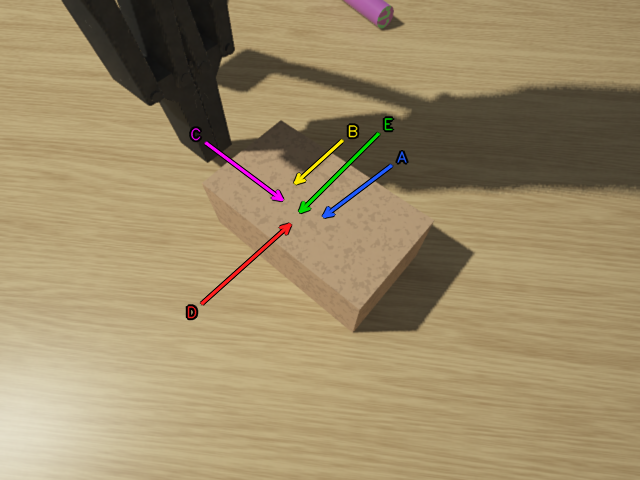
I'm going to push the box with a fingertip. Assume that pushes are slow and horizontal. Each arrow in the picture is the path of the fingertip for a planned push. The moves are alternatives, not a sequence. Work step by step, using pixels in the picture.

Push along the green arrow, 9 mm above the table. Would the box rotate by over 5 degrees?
Center of mass: (315, 221)
Path: (378, 134) to (300, 211)
Looking along the push, its line passes 13 mm right of the center of mass.
Pushing on the right turns it counterclockwise.
Answer: Yes.

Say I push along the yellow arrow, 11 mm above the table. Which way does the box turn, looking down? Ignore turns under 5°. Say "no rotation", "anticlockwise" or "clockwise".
Center of mass: (315, 221)
Path: (341, 141) to (295, 182)
Looking along the push, its line passes 26 mm right of the center of mass.
Pushing on the right turns it counterclockwise.
Answer: anticlockwise
